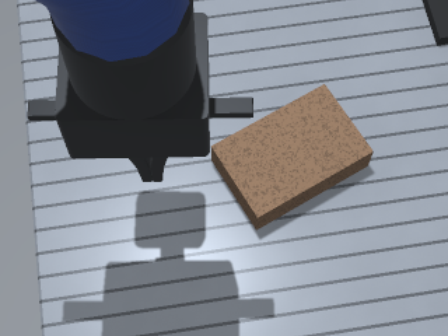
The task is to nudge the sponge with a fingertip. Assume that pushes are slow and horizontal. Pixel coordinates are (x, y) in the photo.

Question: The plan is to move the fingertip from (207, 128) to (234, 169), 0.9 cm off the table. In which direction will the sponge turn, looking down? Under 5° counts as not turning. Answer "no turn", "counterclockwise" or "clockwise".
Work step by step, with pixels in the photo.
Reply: In the photo, it goes mostly down.
The center of mass is at (290, 156).
The push's line passes left of the center of mass.
Pushing down, left of the center of mass, turns it counterclockwise.
Answer: counterclockwise
